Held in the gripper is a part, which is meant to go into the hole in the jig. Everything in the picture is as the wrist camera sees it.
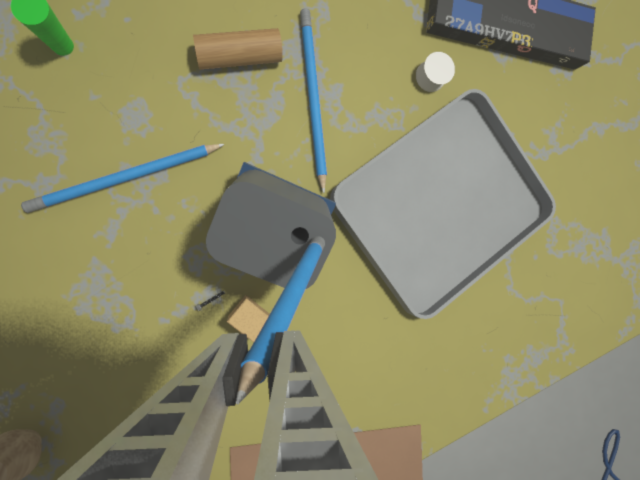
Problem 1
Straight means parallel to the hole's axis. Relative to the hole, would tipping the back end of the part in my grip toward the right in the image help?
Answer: Yes
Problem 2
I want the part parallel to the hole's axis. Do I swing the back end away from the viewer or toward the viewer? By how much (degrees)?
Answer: 1 degree away
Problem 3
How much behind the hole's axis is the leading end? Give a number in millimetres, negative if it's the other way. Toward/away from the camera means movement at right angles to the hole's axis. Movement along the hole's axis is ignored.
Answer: 3.8
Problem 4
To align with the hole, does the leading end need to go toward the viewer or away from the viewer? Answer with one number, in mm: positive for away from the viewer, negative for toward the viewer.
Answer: -3.8
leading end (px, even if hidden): (318, 242)
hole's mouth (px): (299, 235)
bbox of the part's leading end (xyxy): [313, 237, 323, 247]
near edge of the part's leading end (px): (317, 237)
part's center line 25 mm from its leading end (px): (310, 257)
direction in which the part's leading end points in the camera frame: [0.13, -0.28, 0.95]
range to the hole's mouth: 22.4 cm
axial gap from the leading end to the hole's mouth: 3.0 mm
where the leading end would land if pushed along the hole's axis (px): (318, 240)
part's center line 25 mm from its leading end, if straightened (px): (320, 257)
